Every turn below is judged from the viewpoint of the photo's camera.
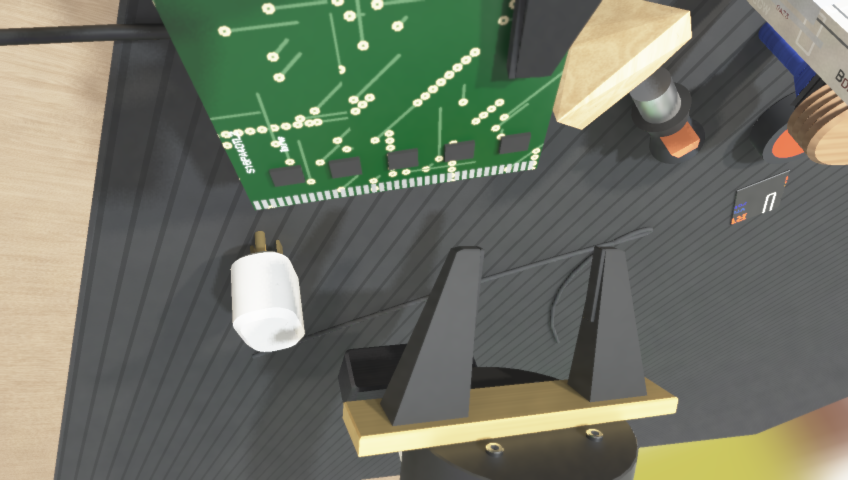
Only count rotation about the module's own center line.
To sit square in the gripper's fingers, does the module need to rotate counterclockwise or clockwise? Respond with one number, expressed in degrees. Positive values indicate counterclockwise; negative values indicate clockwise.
-9

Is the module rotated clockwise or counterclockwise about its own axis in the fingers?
counterclockwise
